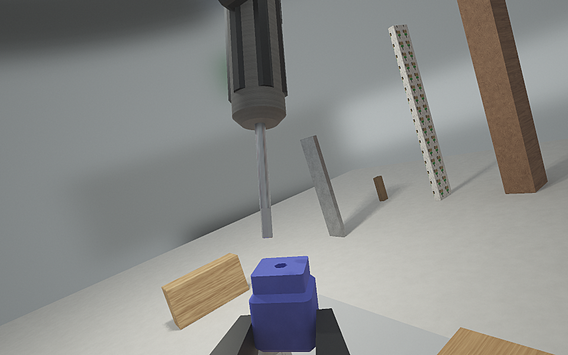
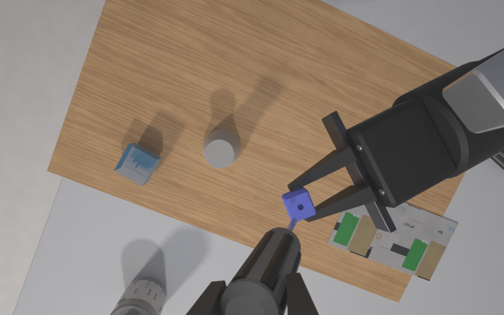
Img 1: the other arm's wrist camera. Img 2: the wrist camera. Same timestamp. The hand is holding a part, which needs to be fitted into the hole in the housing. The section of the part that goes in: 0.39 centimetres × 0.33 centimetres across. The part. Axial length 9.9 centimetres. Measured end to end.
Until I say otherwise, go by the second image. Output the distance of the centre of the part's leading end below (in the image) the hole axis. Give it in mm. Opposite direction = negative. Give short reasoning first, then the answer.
Tip at (294, 220), hole at (300, 207)
Gap along the axis ≈ 7.1 mm
Pushed straight in, it lands at (293, 218)
Its miss has a component of 11.2 px toward the bottom of the picture
Scale that way ≈ 1.52 px/mm
Offset = 11.2 / 1.52 = 7.4 mm
Answer: 7.4

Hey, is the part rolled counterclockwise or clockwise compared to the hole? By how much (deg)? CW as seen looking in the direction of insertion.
Can't tell exactly from this view: probably between 16 degrees clockwise and 14 degrees counterclockwise. I'd look again from closer, or from another side.

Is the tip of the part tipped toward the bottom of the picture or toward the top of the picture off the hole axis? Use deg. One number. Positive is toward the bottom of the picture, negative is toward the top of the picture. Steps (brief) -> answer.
Tip at (294, 220)
50 mm back along its center line: (278, 252)
If it were straight, that would be at (304, 242)
The difference has a component of 11.0 px toward the bottom of the picture
At about 2.16 px/mm, that's 11.0 / 2.16 = 5.1 mm
Its back end leans asin(5.1 / 50) = 6° that way, so its tip points toward the top of the picture
Answer: -6

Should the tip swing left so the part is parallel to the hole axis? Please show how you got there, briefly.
Tip at (294, 220)
50 mm back along its center line: (278, 252)
If it were straight, that would be at (304, 242)
The difference has a component of 25.7 px left
At about 2.16 px/mm, that's 25.7 / 2.16 = 11.9 mm
Its back end leans asin(11.9 / 50) = 14° that way, so its tip points right
Answer: Yes
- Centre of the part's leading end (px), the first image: (267, 238)
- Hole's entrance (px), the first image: (280, 265)
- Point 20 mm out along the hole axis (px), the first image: (273, 203)
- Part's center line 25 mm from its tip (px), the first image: (262, 165)
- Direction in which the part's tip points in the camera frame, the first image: [0.08, 0.98, -0.17]
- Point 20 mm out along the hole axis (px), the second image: (304, 212)
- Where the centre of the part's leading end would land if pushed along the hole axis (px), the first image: (270, 258)
